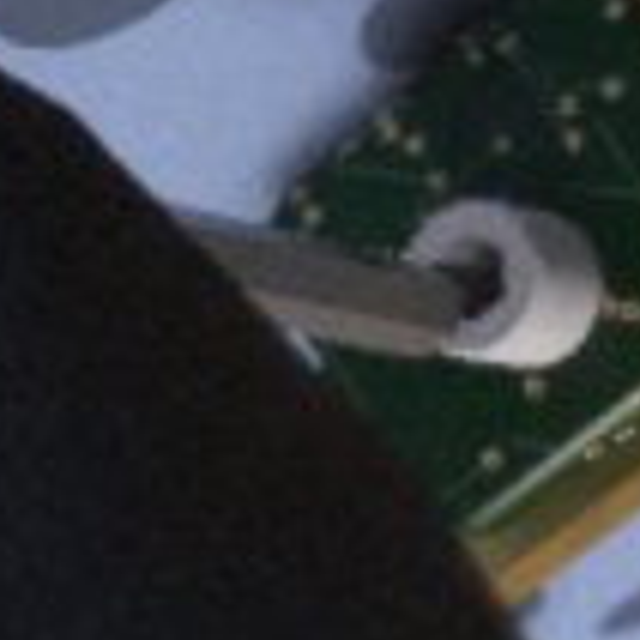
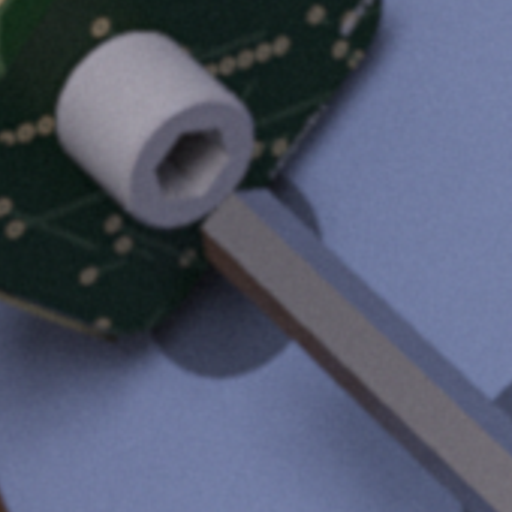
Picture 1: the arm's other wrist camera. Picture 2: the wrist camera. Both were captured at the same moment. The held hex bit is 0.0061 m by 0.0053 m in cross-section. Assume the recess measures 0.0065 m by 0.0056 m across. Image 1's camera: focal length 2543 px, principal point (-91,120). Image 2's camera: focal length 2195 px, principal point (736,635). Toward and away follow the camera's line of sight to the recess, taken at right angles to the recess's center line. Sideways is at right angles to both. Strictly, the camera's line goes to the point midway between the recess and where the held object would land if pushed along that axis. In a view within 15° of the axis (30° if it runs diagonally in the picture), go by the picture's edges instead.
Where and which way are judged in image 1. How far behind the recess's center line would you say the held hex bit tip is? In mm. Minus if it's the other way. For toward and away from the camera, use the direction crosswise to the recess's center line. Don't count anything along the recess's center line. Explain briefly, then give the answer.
Image 1: tip at (427,312), recess at (468,277)
Image 2: tip at (233,220), recess at (192,164)
Let g be the gap along the axis, d the offset away from image 1's camera, and s the offset downward in image 1
s ≈ 2.8 mm
In image 1 it looks 2.1 mm out along the axis: 0.52 g + 0.86 d - 0.01 s = 2.1
In image 2 it looks 4.4 mm out along the axis: 0.76 g + 0.37 d - 0.53 s = 4.4
Solving: g = 9.3 mm, d = -3.1 mm
Final answer: -3.1
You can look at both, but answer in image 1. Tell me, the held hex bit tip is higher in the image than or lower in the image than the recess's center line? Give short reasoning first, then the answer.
Tip at (427,312), recess at (468,277)
Gap along the axis ≈ 9.1 mm
Pushed straight in, it lands at (499,323)
Its miss has a component of 40.5 px toward the bottom of the picture
Scale that way ≈ 14.65 px/mm
Offset = 40.5 / 14.65 = 2.8 mm
Final answer: Lower
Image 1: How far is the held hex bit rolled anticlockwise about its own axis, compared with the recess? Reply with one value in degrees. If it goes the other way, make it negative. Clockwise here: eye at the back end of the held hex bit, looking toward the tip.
-7
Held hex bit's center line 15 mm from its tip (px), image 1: (295,282)
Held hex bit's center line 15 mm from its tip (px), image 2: (373,354)
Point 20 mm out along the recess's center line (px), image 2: (367,327)
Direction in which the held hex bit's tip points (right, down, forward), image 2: [-0.69, -0.64, 0.34]
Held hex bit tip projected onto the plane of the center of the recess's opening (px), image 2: (155,146)
